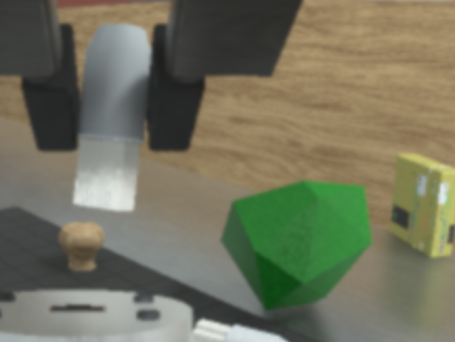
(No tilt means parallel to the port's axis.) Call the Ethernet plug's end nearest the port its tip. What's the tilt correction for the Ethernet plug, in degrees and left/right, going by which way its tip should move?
6° right

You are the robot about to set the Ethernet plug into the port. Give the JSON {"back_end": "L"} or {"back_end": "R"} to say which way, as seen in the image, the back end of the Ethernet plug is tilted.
{"back_end": "R"}

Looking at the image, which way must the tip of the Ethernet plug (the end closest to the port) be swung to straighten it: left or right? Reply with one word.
right

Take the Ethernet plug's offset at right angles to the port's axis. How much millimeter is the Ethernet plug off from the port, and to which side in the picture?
6 mm to the right
